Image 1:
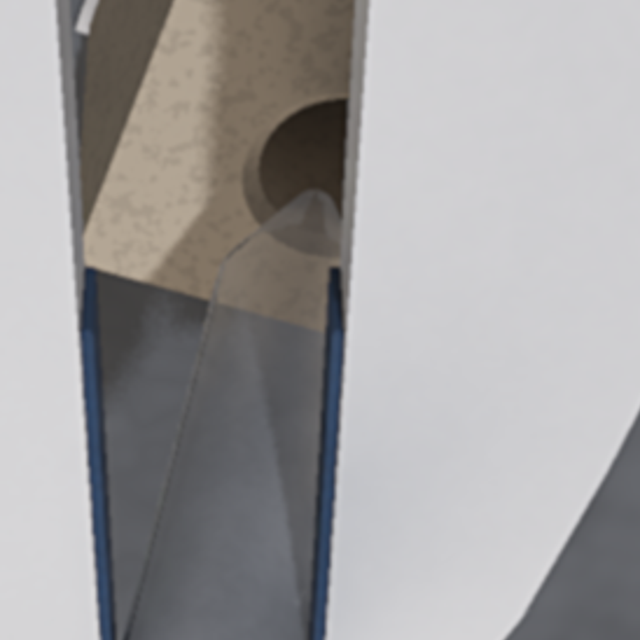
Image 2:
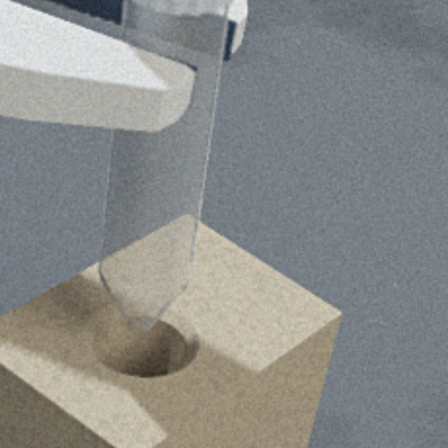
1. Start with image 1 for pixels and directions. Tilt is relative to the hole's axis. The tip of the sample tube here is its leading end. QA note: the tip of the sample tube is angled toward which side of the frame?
Right
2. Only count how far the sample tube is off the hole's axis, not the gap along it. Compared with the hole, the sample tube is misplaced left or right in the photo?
Left
